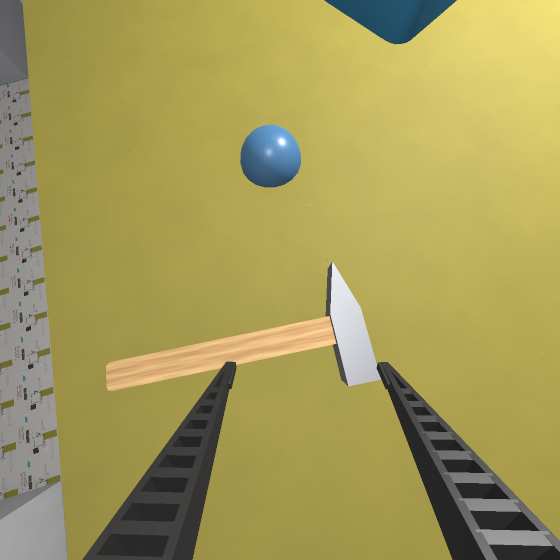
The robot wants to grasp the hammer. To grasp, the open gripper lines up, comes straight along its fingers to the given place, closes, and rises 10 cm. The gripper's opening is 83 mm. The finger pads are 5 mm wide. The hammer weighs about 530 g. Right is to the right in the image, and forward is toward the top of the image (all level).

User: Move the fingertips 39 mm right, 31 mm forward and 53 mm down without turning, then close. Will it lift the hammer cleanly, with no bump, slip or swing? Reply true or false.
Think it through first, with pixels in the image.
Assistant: Open fingertips: (298, 317) and (398, 317)
Their height above the table: 33 mm
Way in: clear.
Between the pads: nothing. They close 5 mm short of it.
Answer: false
